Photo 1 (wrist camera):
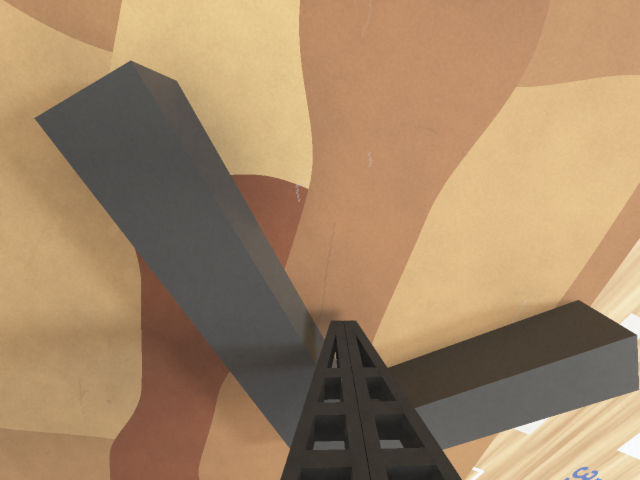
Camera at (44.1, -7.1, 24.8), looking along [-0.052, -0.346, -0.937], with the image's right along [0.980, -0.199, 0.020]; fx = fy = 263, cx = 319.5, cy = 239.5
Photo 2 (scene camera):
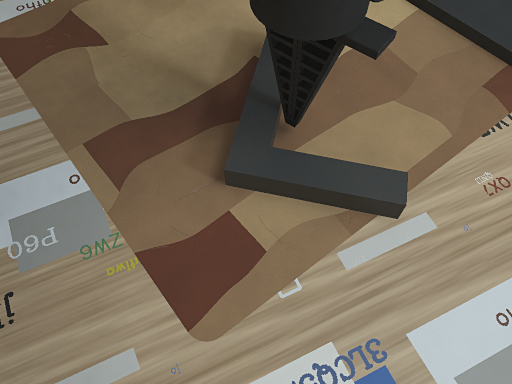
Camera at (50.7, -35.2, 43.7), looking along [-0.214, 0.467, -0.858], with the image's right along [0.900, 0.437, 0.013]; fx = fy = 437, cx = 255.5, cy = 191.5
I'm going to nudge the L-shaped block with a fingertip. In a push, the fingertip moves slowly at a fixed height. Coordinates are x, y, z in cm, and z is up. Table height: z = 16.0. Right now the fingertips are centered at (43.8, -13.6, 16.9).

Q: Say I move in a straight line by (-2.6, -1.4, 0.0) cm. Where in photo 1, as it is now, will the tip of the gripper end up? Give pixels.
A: (283, 369)

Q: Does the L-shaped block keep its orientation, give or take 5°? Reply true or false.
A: false
